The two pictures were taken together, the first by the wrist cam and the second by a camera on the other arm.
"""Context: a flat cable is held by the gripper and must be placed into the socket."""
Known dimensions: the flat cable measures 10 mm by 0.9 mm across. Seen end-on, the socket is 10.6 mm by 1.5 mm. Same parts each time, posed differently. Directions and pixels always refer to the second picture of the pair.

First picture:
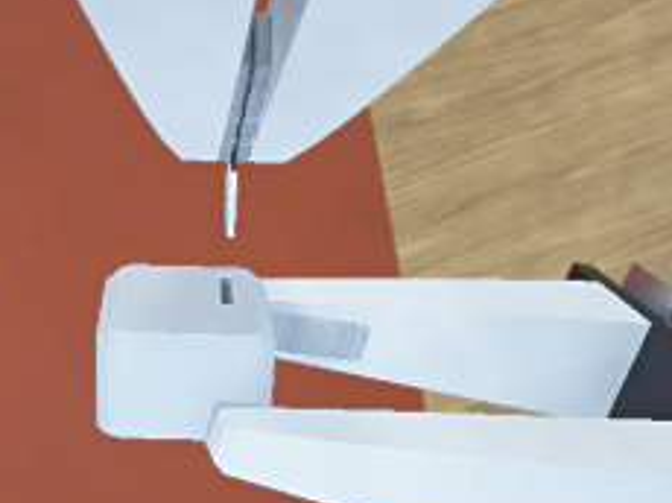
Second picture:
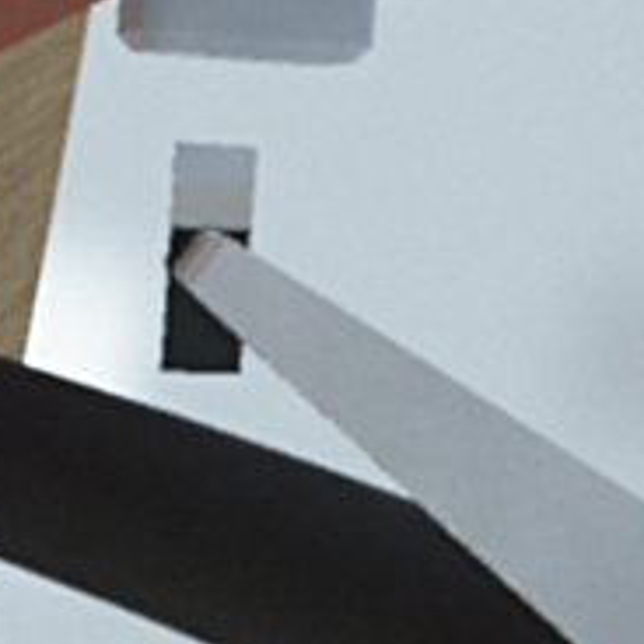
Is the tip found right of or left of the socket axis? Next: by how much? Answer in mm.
0.0 mm

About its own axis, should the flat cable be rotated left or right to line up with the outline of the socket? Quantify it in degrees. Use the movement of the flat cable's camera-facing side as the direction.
0 deg

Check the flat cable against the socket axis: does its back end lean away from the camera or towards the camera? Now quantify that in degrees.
0 deg

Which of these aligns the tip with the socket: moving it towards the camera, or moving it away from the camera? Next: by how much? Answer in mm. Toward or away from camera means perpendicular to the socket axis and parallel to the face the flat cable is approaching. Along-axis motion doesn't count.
0.0 mm

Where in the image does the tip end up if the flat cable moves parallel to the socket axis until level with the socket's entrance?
(222, 55)

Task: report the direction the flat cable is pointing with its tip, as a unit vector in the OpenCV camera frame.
[0.07, -1.00, -0.01]

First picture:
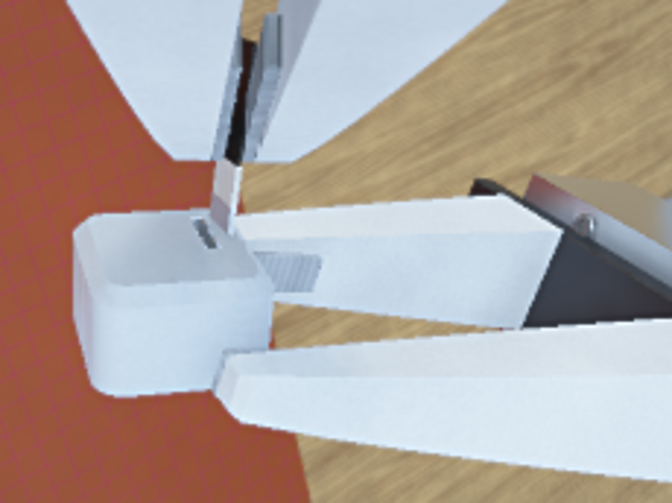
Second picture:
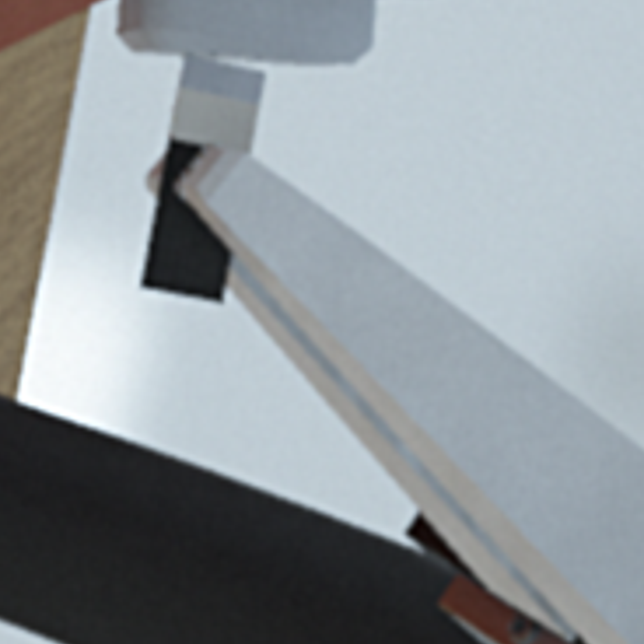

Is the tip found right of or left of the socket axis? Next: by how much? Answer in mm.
right, 0.4 mm

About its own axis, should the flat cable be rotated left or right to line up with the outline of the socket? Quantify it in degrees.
right, 1 deg

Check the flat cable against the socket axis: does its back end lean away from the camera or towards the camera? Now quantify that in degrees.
towards, 8 deg

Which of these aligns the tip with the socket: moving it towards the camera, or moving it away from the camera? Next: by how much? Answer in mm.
away, 2.4 mm

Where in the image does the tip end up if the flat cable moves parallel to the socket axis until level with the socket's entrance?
(226, 55)

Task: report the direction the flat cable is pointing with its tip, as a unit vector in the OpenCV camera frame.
[0.19, -0.97, 0.12]

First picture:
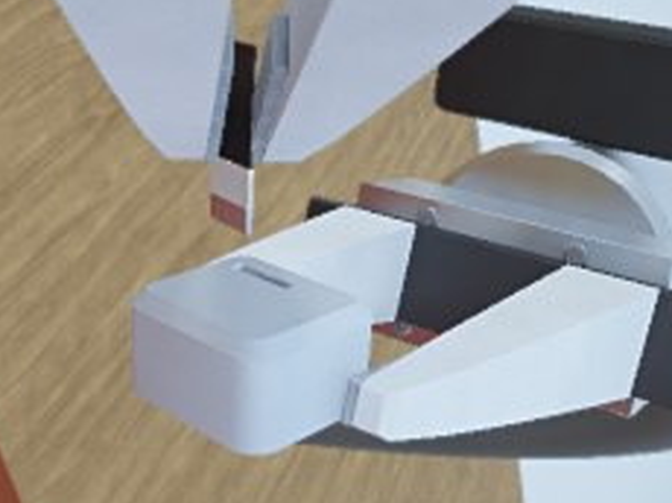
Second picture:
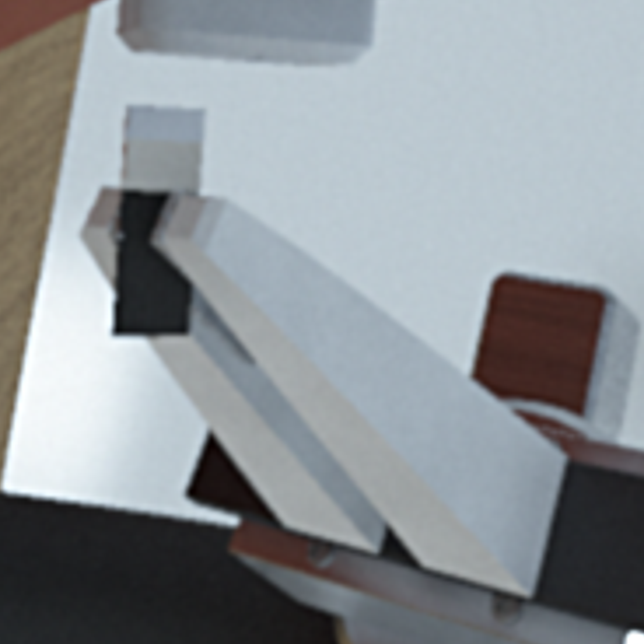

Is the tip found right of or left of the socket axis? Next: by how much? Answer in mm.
left, 6.3 mm

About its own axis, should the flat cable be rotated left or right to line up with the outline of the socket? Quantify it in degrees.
left, 11 deg

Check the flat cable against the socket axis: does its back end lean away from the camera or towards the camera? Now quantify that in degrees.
0 deg

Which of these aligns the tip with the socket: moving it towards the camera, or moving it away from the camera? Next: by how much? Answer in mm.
away, 0.3 mm

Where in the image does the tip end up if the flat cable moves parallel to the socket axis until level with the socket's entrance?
(170, 52)

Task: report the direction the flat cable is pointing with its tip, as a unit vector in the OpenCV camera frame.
[0.07, -1.00, -0.01]

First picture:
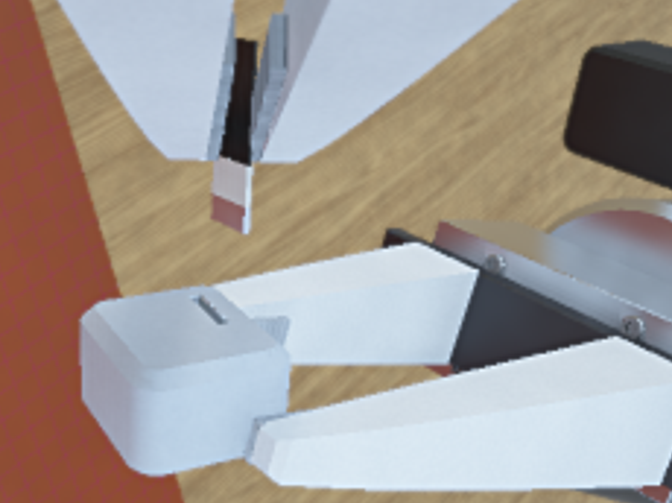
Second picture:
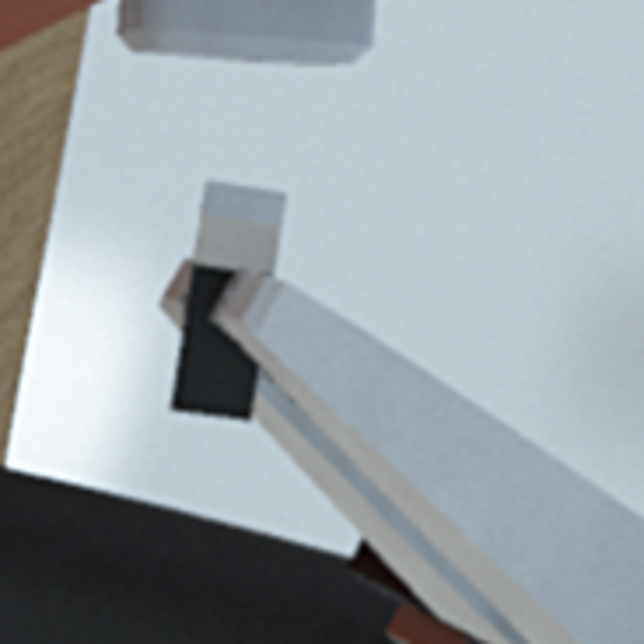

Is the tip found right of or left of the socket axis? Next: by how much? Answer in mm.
right, 4.0 mm

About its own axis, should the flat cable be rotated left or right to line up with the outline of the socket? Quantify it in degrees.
right, 2 deg

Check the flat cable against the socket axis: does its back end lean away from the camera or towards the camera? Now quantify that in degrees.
towards, 4 deg

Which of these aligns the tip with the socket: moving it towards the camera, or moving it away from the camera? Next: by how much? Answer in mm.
towards, 0.3 mm

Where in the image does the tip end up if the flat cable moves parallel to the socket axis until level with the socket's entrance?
(256, 58)

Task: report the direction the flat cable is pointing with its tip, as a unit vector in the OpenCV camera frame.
[0.16, -0.99, 0.06]

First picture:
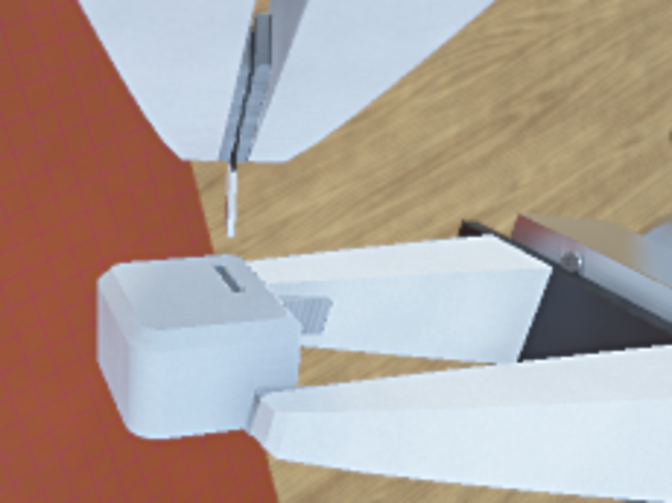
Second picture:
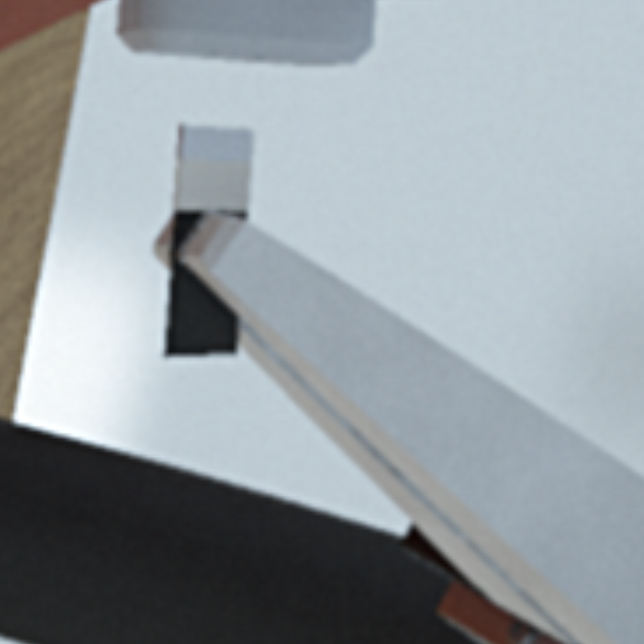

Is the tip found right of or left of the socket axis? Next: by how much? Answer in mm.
left, 0.1 mm

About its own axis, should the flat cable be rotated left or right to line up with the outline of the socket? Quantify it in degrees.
left, 16 deg

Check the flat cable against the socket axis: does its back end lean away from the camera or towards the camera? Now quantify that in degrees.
0 deg

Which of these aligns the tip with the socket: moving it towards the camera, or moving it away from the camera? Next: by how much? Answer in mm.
towards, 0.2 mm

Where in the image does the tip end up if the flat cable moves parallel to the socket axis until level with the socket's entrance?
(222, 55)

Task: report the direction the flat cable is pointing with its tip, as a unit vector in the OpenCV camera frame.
[0.07, -1.00, -0.02]

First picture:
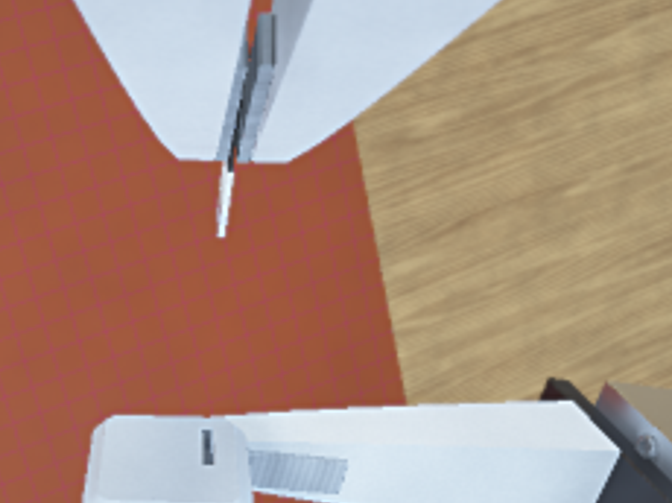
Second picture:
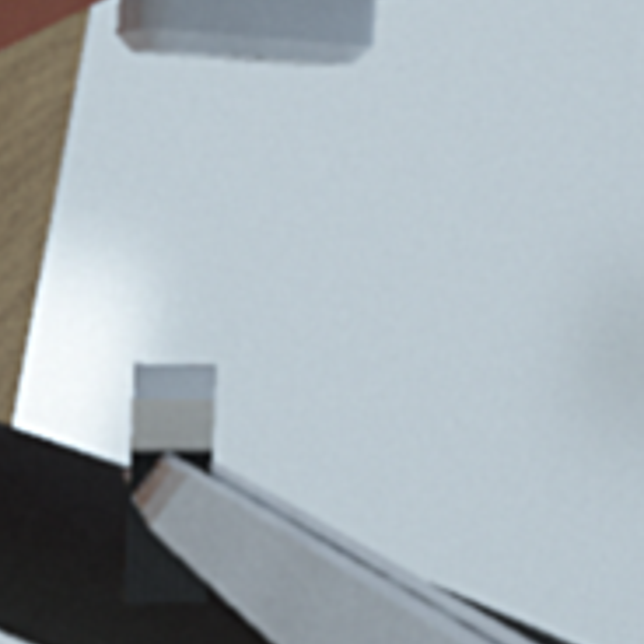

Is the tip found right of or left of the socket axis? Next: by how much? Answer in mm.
left, 3.0 mm

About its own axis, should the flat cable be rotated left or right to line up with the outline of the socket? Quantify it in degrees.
0 deg

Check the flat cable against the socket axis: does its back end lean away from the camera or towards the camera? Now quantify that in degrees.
towards, 5 deg

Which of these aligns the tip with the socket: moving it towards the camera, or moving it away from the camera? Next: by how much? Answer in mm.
away, 1.2 mm

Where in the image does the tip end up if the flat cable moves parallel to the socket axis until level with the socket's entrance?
(197, 53)

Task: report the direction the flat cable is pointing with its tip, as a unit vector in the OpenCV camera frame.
[0.05, -1.00, 0.07]
